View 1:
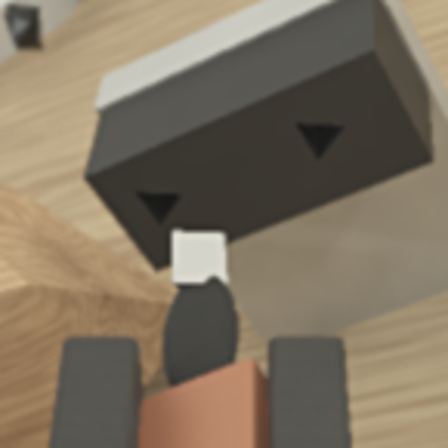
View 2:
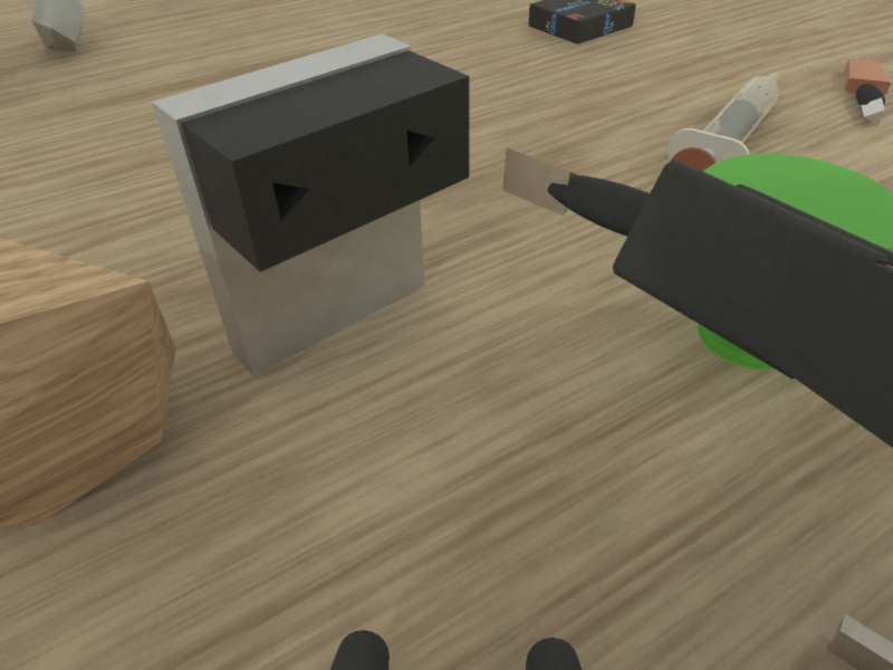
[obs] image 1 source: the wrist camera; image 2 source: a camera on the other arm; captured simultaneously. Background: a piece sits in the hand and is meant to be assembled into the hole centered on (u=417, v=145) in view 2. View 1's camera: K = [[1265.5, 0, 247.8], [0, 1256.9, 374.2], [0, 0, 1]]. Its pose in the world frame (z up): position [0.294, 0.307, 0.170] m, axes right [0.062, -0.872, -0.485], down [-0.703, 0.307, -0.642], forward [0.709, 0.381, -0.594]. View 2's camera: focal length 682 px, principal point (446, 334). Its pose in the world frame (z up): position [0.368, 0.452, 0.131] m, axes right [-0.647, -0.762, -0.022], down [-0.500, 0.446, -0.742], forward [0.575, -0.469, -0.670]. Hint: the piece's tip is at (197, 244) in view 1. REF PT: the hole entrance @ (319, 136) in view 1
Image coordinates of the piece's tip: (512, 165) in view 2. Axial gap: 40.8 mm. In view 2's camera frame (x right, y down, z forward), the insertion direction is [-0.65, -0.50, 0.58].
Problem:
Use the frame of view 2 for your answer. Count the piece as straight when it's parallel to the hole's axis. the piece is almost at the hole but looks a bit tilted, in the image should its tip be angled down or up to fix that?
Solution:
its tip should be angled up.
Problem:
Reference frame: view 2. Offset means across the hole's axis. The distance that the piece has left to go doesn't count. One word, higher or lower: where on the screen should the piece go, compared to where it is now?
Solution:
lower
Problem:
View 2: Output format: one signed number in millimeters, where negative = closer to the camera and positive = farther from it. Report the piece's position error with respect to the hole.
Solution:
-18
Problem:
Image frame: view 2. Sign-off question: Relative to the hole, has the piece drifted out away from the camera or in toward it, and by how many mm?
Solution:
In toward the camera, 18 mm
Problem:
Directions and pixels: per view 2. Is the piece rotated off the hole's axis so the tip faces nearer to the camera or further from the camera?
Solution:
nearer
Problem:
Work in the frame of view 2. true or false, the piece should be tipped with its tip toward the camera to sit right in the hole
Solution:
false
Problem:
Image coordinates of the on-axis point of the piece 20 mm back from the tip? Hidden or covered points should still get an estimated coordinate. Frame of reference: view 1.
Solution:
(199, 329)
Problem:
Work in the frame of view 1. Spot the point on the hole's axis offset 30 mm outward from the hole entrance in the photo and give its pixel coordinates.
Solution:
(315, 245)
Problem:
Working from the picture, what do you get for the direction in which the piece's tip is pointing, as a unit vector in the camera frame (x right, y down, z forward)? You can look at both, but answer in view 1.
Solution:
[-0.05, -0.66, 0.75]
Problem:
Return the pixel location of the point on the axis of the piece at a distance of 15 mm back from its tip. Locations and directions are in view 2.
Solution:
(589, 195)
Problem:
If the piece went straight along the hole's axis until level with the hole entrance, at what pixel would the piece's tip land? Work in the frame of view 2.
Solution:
(368, 91)
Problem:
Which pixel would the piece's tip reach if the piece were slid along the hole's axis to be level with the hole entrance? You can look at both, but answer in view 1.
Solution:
(218, 94)
